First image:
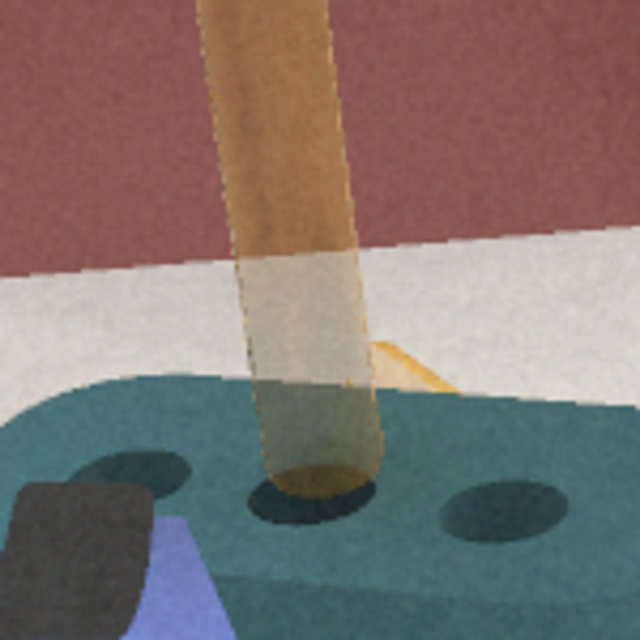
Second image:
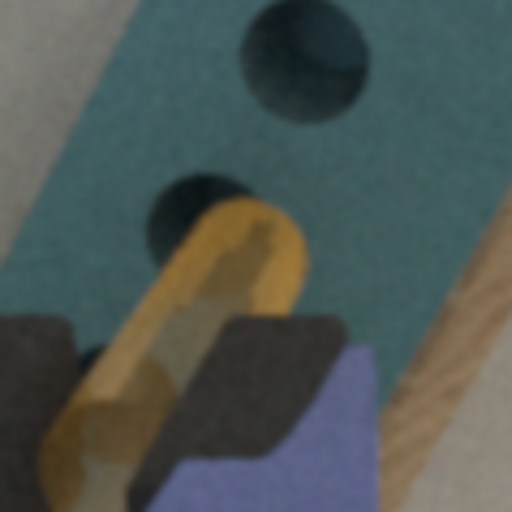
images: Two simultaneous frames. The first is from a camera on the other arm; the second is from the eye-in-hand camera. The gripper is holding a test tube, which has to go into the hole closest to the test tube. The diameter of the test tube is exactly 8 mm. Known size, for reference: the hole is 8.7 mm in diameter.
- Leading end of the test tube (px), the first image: (325, 472)
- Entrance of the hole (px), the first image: (311, 494)
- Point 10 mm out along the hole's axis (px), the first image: (292, 359)
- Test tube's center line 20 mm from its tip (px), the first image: (287, 195)
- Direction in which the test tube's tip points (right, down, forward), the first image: [0.13, 0.84, 0.53]
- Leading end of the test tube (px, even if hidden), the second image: (249, 255)
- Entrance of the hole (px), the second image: (209, 235)
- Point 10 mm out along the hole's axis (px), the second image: (186, 269)
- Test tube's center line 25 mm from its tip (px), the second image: (192, 349)
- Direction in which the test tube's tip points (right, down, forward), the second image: [-0.01, -0.33, 0.94]
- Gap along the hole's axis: 0.2 mm
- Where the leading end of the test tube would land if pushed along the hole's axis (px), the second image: (249, 255)
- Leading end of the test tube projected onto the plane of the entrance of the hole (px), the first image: (326, 474)
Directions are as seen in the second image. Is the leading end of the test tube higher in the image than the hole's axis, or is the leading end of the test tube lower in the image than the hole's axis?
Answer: Lower
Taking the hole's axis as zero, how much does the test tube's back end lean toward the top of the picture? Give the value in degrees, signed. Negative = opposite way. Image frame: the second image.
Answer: 0
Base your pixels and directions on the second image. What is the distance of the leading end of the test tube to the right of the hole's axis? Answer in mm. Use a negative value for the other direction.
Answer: 2.7
